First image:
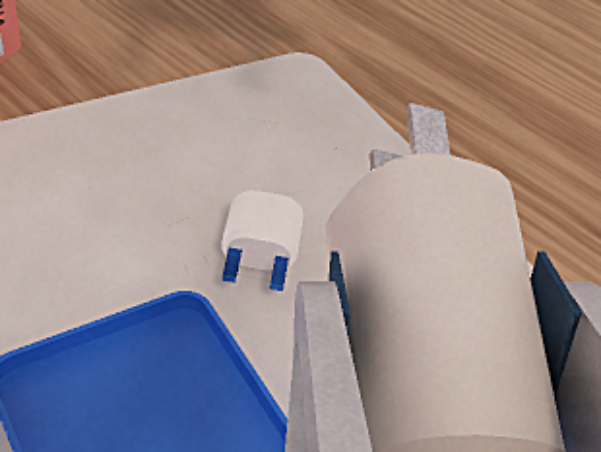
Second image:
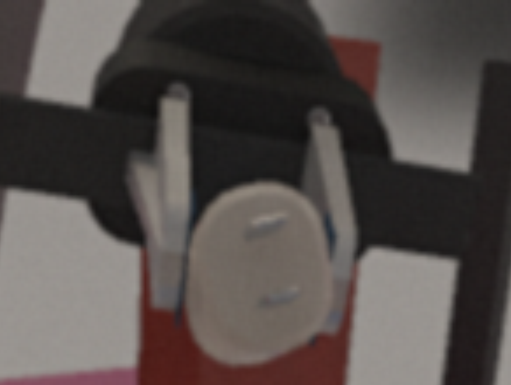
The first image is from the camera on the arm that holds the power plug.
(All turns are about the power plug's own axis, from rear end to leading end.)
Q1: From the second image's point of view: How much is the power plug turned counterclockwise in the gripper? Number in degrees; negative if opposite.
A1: 19

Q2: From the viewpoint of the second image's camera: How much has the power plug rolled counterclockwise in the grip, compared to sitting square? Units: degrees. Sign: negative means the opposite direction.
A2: 19

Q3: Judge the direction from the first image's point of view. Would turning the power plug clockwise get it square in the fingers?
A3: No

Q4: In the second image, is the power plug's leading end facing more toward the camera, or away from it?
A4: Toward

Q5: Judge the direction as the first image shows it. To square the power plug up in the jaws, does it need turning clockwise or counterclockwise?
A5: Counterclockwise
